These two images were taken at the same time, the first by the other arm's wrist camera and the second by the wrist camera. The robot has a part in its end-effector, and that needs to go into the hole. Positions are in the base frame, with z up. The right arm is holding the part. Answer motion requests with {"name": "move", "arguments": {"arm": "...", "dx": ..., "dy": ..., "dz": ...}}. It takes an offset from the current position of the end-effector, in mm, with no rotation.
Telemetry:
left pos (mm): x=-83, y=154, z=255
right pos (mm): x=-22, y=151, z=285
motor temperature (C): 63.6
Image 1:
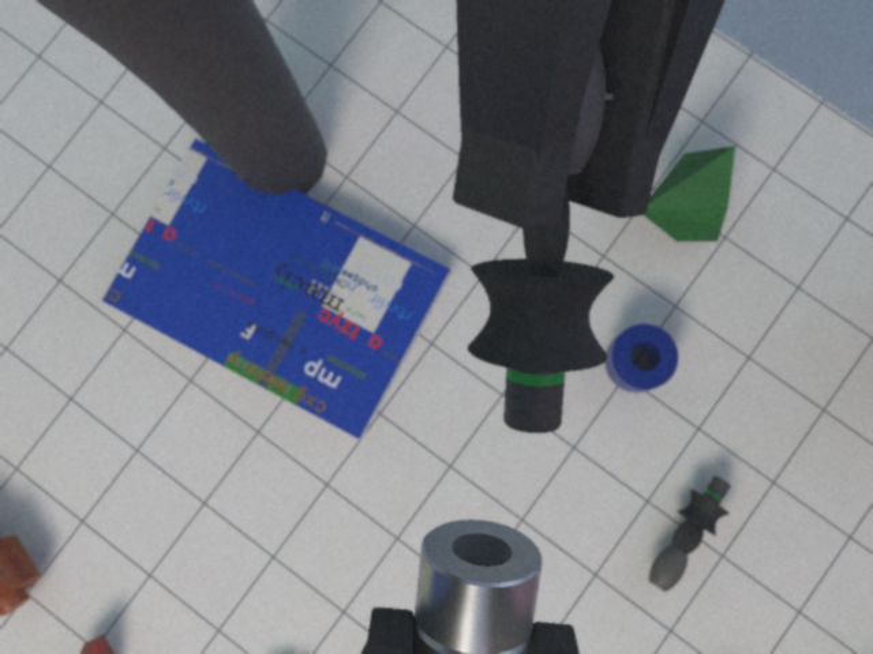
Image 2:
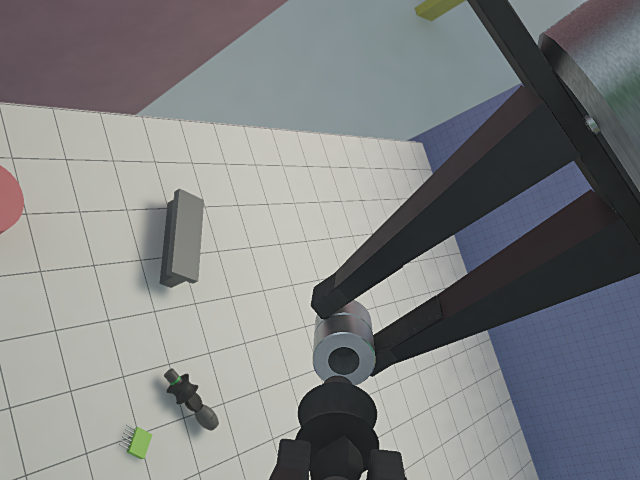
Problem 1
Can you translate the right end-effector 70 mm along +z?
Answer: {"name": "move", "arguments": {"arm": "right", "dx": 0, "dy": 0, "dz": 70}}
